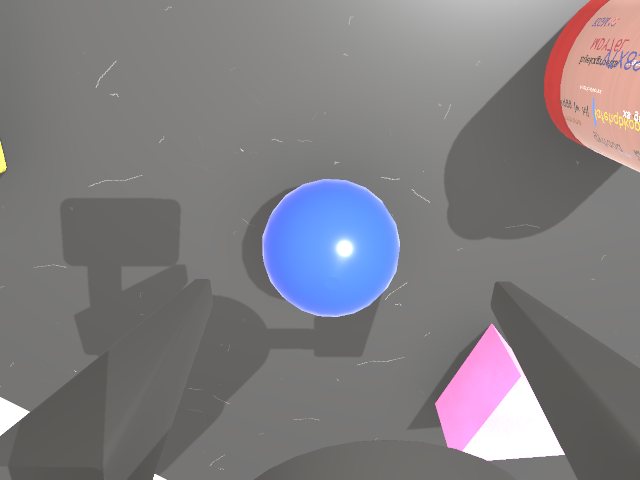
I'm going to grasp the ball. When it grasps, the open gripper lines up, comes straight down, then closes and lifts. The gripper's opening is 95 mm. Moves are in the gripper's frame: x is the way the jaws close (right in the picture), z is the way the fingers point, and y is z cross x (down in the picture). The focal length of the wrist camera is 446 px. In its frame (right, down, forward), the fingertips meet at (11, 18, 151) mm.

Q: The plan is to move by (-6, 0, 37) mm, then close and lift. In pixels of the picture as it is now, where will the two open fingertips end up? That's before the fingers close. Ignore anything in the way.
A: (216, 241) and (446, 243)

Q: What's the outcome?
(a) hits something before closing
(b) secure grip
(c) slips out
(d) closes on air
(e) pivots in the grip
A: b
